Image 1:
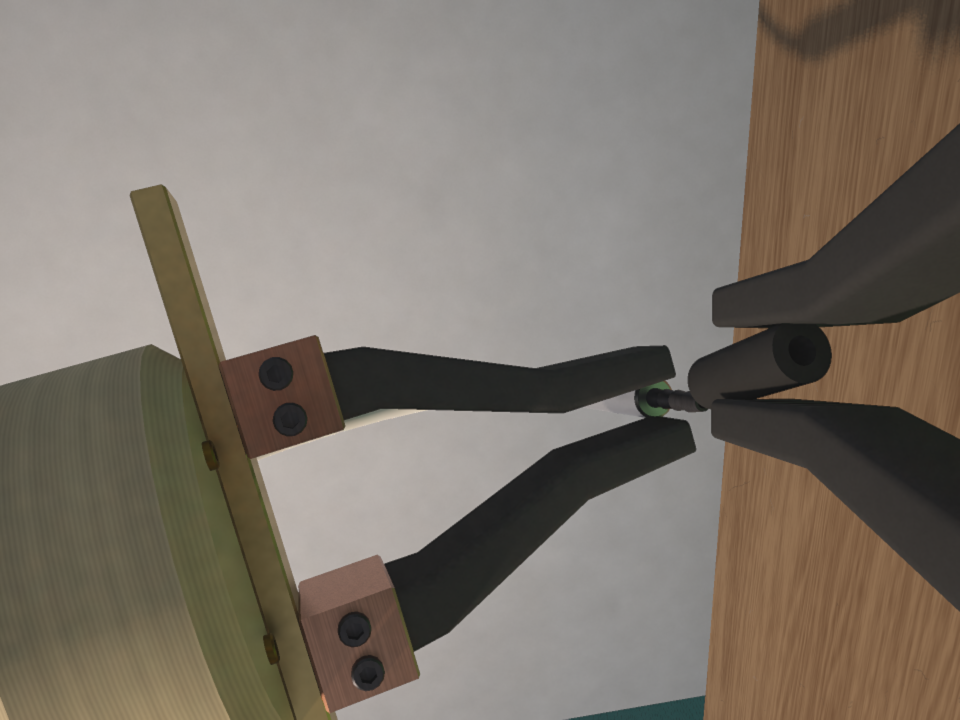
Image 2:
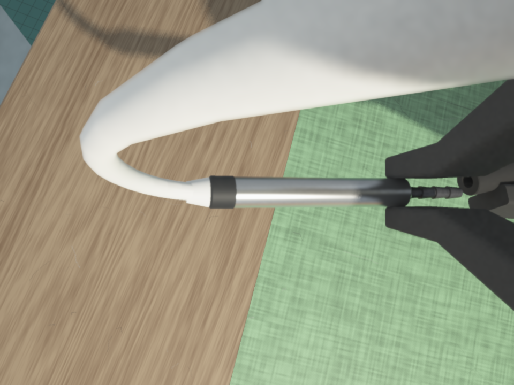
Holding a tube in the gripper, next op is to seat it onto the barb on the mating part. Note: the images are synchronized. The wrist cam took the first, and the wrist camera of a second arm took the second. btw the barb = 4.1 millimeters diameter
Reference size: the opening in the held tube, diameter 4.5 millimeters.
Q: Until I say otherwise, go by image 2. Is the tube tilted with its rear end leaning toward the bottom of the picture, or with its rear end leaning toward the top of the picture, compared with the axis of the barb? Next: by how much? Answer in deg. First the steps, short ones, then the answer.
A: Leading end at (467, 181)
10 mm back along its center line: (491, 175)
If it were straight, that would be at (493, 181)
The difference has a component of 6.0 px toward the top of the picture
At about 3.01 px/mm, that's 6.0 / 3.01 = 2.0 mm
Its rear end leans asin(2.0 / 10) = 12° that way, so its leading end points toward the bottom of the picture
So: up, 12°

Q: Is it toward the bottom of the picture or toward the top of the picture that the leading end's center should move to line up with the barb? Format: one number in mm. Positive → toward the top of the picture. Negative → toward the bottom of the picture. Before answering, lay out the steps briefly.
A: Leading end at (467, 181), barb at (459, 192)
Gap along the axis ≈ 3.7 mm
Pushed straight on, it lands at (457, 181)
Its miss has a component of 11.5 px toward the top of the picture
Scale that way ≈ 3.1 px/mm
Offset = 11.5 / 3.1 = 3.7 mm
So: -3.7

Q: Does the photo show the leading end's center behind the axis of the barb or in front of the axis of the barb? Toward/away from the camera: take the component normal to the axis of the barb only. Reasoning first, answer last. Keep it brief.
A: Image 2: leading end at (467, 181), barb at (459, 192)
Image 1: leading end at (711, 382), barb at (703, 402)
Let g be the gap along the axis, d the offset away from image 2's camera, and s the offset downward in image 2
s ≈ -3.7 mm
In image 2 it looks 2.4 mm out along the axis: 0.77 g - 0.63 d - 0.01 s = 2.4
In image 1 it looks 1.2 mm out along the axis: 0.49 g + 0.8 d + 0.35 s = 1.2
Solving: g = 3.7 mm, d = 0.8 mm
So: behind

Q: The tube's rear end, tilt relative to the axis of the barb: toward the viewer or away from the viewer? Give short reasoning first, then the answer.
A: Leading end at (467, 181)
10 mm back along its center line: (491, 175)
If it were straight, that would be at (493, 181)
The difference has a component of 1.3 px away from the viewer
At about 2.33 px/mm, that's 1.3 / 2.33 = 0.6 mm
Its rear end leans asin(0.6 / 10) = 3° that way, so its leading end points toward the viewer
So: away
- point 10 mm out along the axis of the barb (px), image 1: (732, 406)
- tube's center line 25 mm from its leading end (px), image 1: (795, 353)
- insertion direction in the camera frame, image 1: [-0.23, 0.00, 0.97]
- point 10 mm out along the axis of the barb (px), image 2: (485, 192)
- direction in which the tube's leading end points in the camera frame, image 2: [-0.94, 0.20, -0.29]
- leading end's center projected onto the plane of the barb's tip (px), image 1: (701, 382)
